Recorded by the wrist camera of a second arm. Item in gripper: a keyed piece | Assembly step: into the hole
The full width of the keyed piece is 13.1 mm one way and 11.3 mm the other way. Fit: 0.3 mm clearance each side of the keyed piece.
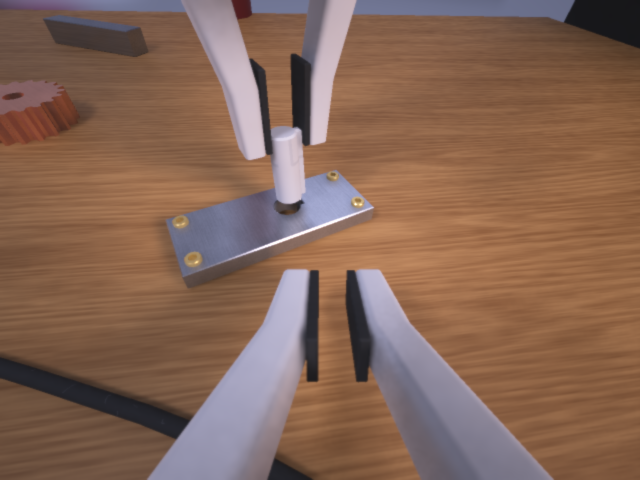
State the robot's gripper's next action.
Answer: Swing the keyed piece's upper end 3.0° to the right, pivoting on its leading end. Move the keyed piece 1.1 mm to the left and 1.3 mm toward the viewer. Then push it straight in.
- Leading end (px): (289, 197)
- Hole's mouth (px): (287, 205)
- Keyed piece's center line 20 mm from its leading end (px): (284, 156)
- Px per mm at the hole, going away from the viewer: 1.4
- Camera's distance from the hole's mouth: 13.6 cm
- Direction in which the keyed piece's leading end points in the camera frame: [0.02, 0.70, 0.71]
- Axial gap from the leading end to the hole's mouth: 3.8 mm
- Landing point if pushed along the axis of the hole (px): (289, 203)
